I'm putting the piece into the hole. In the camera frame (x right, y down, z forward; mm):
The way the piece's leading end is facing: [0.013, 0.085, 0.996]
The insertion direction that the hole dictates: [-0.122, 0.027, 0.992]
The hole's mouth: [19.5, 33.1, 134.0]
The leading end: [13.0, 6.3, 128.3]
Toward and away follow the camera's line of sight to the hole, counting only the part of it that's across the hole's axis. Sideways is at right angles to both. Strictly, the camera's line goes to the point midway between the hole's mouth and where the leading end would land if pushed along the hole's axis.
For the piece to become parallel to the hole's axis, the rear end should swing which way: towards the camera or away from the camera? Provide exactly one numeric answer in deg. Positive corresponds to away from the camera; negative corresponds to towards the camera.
8
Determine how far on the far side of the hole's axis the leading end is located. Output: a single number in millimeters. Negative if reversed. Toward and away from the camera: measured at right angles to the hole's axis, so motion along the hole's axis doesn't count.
-18.5
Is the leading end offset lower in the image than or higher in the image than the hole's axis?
higher
